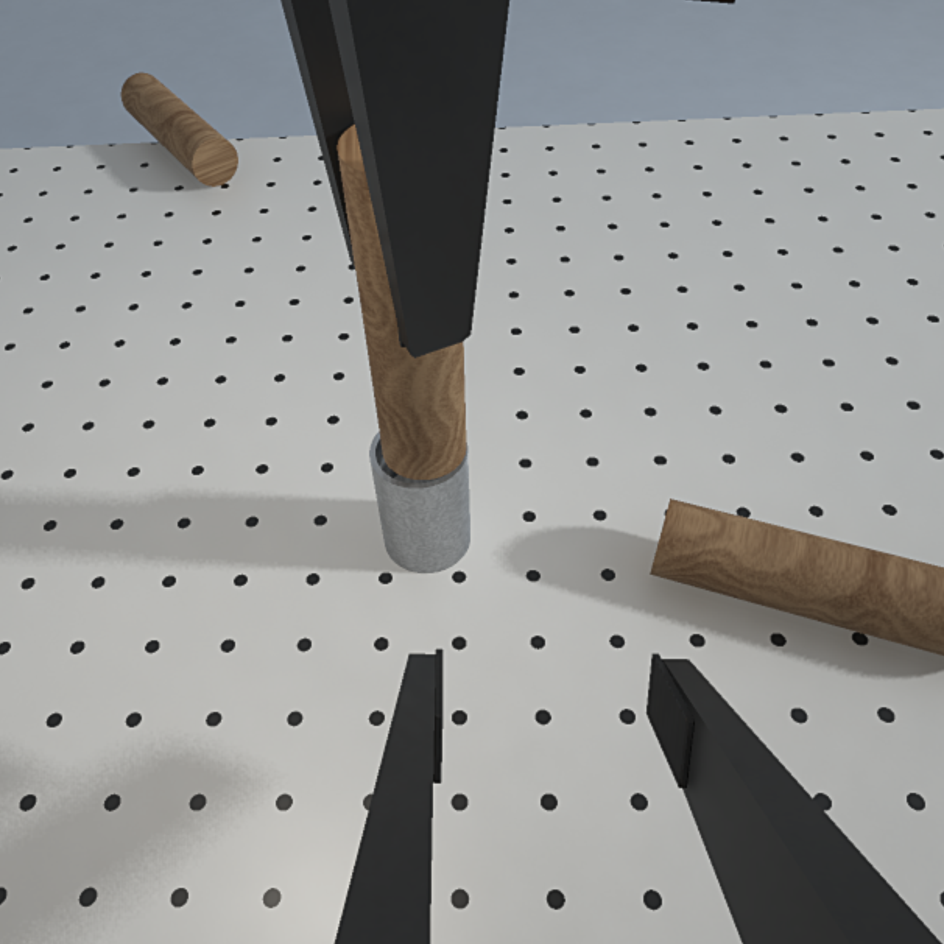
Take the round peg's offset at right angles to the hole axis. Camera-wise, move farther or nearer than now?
Farther
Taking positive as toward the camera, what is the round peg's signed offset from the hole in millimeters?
+1 mm
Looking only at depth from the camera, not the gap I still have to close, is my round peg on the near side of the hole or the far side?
It's on the near side.
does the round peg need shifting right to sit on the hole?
no
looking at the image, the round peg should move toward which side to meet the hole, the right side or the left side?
the left side
